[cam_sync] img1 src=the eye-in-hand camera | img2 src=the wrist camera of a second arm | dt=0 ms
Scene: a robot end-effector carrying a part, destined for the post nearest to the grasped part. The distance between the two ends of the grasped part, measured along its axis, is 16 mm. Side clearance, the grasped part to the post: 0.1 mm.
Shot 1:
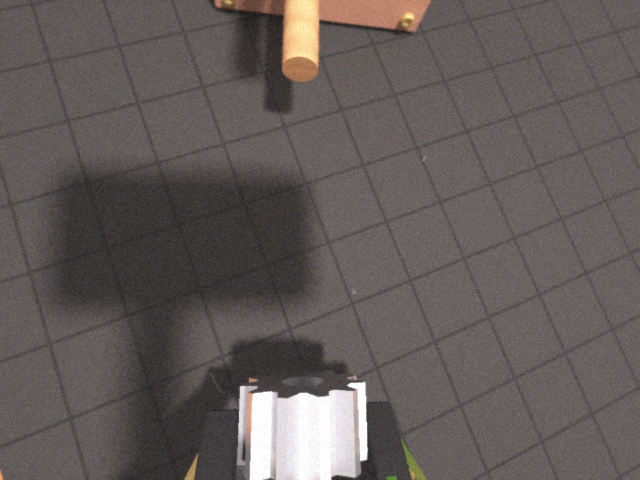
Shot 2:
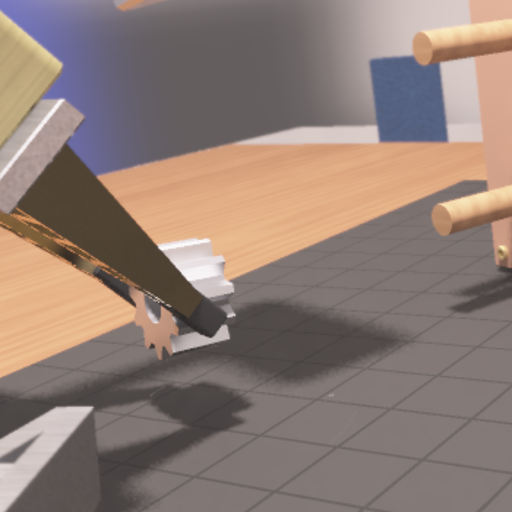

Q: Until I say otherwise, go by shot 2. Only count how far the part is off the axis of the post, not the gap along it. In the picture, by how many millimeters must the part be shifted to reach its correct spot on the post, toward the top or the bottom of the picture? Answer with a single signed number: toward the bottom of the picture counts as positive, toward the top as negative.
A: -1.9 mm

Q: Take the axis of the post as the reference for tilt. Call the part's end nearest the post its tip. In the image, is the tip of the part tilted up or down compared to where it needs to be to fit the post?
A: down

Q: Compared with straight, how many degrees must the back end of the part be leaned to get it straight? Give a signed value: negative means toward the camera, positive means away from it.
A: +2°

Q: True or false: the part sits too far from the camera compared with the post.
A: False
